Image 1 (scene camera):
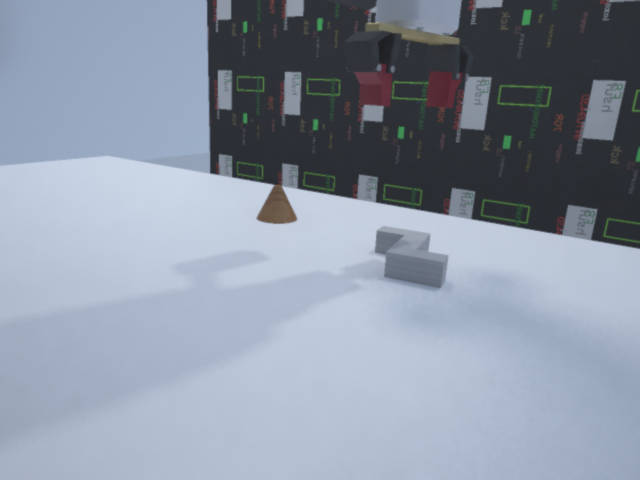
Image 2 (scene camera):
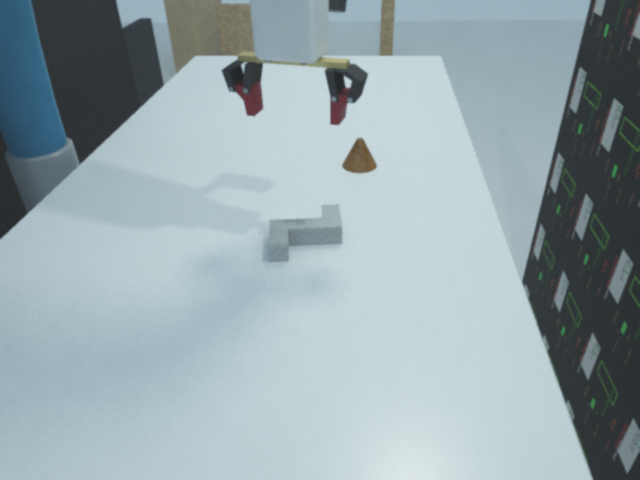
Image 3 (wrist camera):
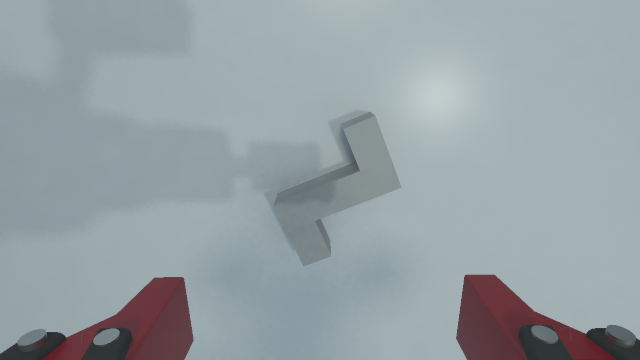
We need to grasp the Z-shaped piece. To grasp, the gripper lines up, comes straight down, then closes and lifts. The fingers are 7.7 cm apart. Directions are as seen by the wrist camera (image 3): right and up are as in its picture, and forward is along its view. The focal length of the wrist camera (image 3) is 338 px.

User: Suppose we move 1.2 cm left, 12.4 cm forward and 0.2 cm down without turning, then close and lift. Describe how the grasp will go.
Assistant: It's held firmly, and lifts cleanly.

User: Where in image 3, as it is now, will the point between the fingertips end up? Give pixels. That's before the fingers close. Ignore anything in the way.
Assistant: (303, 239)

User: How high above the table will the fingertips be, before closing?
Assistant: 1.9 cm

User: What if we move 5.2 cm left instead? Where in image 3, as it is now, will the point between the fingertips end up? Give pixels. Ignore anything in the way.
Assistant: (140, 309)

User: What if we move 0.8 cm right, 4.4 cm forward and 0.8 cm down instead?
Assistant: (341, 287)

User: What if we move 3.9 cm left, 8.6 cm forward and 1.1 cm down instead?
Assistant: (250, 269)
